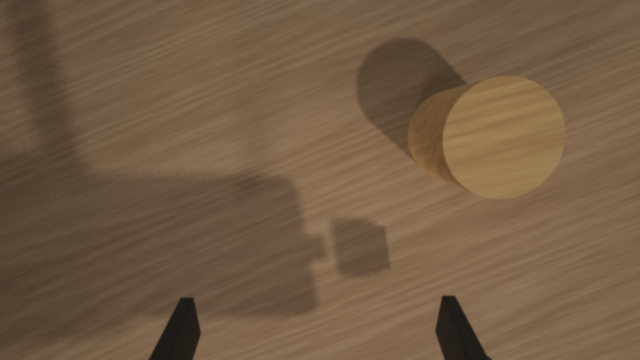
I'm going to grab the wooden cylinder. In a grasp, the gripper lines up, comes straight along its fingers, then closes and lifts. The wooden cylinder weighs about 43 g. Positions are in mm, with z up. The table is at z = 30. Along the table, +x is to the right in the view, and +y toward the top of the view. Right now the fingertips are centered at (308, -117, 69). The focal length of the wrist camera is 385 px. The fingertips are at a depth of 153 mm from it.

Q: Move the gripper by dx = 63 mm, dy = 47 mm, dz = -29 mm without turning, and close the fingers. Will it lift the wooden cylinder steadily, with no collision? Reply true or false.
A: false

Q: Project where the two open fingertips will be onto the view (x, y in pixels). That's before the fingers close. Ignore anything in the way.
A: (350, 187) and (560, 186)

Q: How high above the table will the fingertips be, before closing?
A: 11 mm

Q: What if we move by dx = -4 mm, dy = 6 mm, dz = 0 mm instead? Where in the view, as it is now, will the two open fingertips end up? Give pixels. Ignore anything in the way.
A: (186, 301) and (428, 299)

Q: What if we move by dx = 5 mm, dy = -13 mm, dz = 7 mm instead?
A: (207, 354) and (455, 352)

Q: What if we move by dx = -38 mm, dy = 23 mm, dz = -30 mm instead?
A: (133, 238) and (339, 237)

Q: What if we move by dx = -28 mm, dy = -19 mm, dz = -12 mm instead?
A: (143, 344) and (364, 342)

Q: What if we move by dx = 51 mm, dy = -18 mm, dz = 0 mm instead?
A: (326, 356) and (562, 354)
